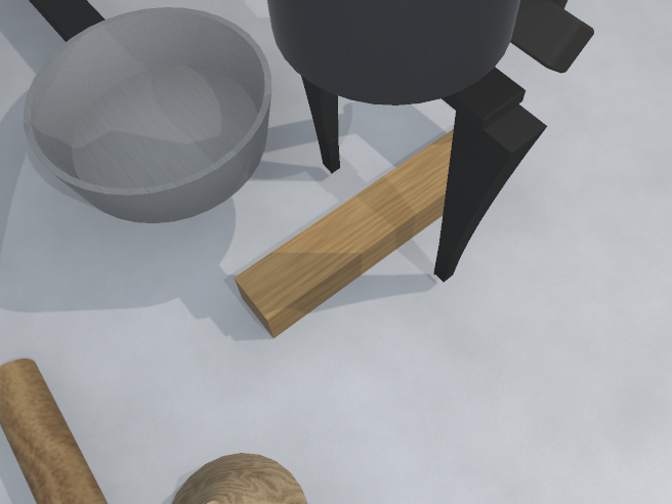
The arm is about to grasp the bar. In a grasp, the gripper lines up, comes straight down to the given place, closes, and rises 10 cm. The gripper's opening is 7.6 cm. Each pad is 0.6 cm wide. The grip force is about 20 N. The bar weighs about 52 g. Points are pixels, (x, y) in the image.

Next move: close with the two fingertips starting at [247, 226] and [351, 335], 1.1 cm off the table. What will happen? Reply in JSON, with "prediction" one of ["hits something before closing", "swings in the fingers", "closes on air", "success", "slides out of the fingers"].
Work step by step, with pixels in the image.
Way in: clear.
The fingers overlap it by 1.1 cm from their tips.
Width at the pads: 2.6 cm
Once gripped, the pads press on it head-on.
Weight: about 52 g
Center of mass: [383, 217], 5.2 cm horizontally from the middle of where it's gripped
The pads can hold that.
Answer: {"prediction": "success"}
